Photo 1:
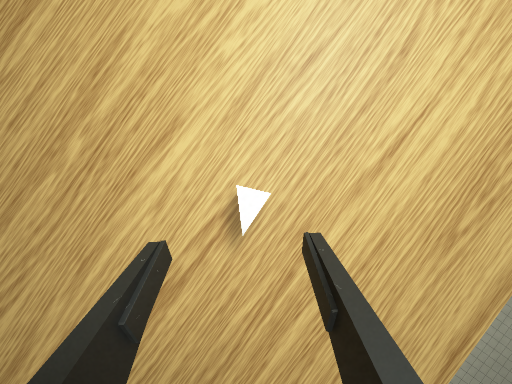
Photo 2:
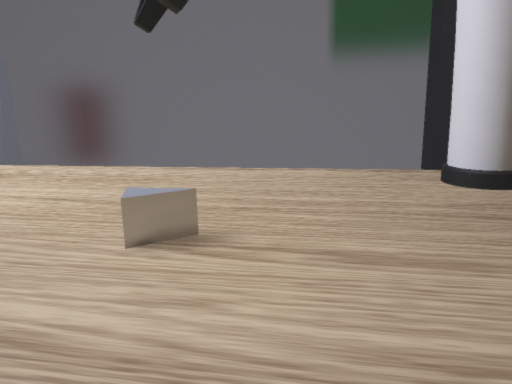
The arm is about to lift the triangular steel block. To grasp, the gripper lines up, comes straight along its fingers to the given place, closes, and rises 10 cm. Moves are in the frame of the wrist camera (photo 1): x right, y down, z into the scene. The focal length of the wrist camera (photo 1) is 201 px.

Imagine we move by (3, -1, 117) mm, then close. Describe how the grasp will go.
It slips out of the fingers as they lift.

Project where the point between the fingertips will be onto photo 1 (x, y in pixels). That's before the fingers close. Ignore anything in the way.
(250, 215)

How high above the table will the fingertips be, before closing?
34 mm
